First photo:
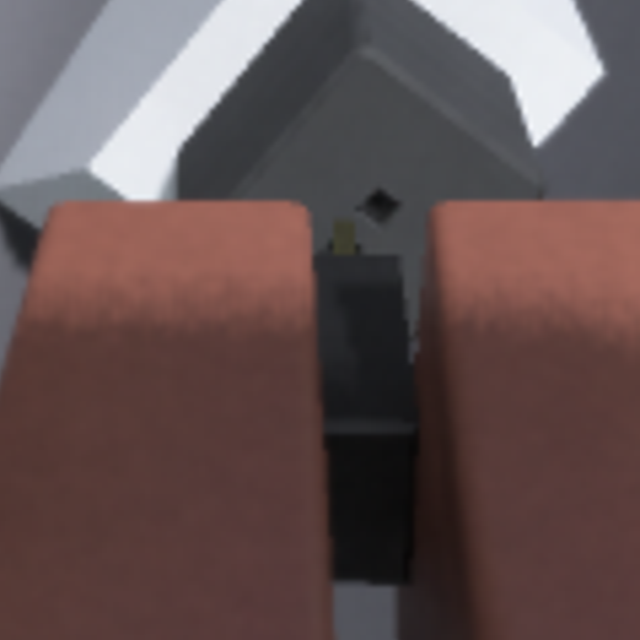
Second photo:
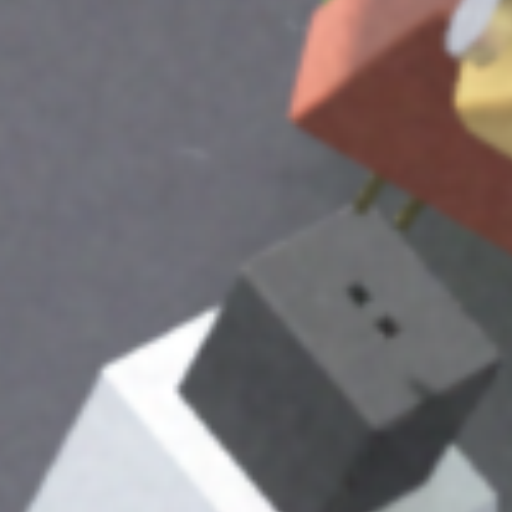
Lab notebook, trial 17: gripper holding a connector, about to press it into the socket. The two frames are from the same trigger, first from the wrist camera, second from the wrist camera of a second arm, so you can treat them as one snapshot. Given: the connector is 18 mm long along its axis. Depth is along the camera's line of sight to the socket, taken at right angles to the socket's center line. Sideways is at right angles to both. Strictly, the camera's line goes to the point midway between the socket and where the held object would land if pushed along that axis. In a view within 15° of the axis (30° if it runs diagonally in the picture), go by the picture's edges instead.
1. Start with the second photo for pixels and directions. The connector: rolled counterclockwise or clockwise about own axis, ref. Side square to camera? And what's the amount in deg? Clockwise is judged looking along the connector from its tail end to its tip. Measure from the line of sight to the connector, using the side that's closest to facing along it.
Hard to tell from this view: probably between 4 degrees counterclockwise and 32 degrees counterclockwise. A closer look or another angle would help.
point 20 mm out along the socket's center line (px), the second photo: (499, 103)
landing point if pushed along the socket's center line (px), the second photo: (324, 311)
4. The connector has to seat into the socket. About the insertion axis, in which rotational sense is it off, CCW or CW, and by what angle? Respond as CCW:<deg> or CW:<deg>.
CCW:38
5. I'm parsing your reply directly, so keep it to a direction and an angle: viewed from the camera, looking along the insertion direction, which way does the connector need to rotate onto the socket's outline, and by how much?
clockwise 38°
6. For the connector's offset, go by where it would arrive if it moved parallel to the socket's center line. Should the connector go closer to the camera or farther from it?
Farther
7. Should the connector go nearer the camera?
No
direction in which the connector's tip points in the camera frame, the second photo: [-0.35, 0.58, 0.73]
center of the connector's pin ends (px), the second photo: (380, 216)
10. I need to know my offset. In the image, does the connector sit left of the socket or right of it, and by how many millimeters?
Left of it, 2 mm
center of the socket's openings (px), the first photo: (359, 231)
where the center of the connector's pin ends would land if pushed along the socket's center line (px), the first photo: (329, 167)
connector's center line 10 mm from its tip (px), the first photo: (351, 384)
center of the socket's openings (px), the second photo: (375, 310)
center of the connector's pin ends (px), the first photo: (342, 259)
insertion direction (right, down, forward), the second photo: [-0.32, 0.61, 0.72]
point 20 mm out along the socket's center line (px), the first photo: (395, 459)
